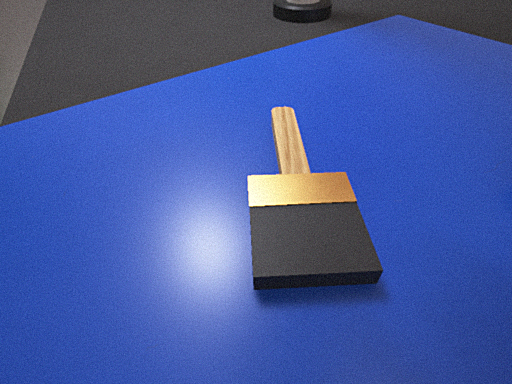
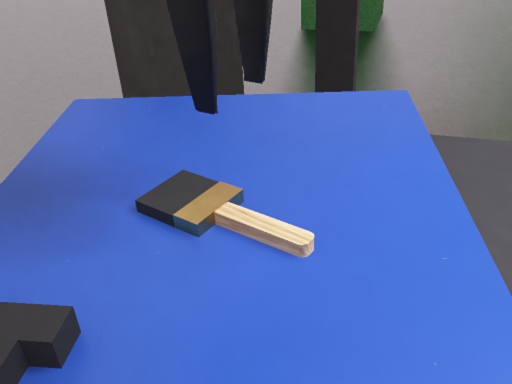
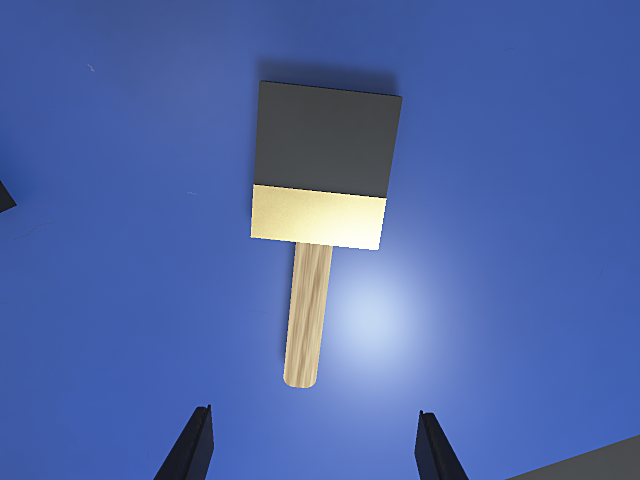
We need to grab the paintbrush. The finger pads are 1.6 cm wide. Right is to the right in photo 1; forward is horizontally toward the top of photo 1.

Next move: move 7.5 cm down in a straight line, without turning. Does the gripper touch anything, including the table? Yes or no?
No
